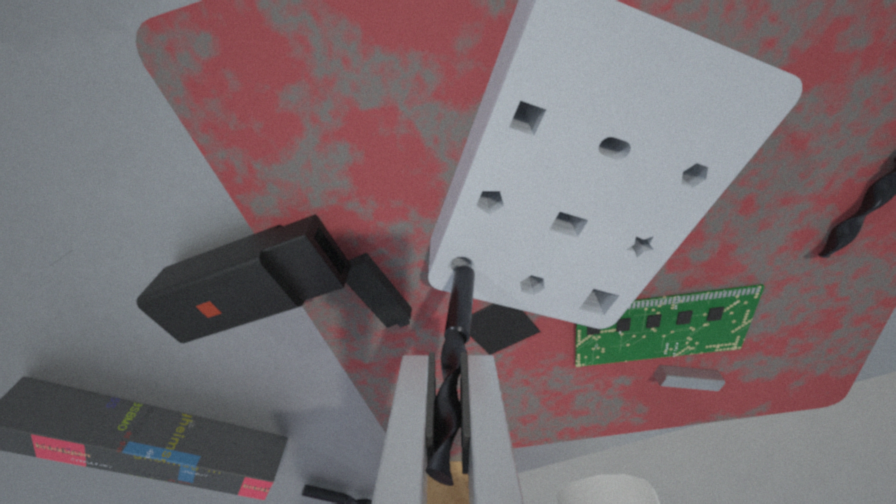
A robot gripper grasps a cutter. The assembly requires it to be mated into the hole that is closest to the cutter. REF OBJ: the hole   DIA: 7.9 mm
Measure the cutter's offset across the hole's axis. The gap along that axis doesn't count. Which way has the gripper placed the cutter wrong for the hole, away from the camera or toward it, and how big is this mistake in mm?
Away from the camera, 1.6 mm.
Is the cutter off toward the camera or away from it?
away
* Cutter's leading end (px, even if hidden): [464, 273]
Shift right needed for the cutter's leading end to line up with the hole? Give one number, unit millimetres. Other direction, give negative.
-1.1
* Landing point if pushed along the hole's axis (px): [464, 270]
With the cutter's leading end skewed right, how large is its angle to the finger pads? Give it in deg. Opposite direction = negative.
6
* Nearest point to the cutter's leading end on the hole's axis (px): [461, 269]
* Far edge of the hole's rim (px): [461, 275]
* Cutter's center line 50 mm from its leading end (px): [451, 383]
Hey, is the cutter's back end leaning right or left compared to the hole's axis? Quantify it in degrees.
Left, 6°
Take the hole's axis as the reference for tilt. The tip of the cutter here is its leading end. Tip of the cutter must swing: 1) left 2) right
1
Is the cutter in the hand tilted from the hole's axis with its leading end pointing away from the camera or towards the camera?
Away
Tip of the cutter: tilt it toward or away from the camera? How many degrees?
Toward, 5°
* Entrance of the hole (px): [461, 266]
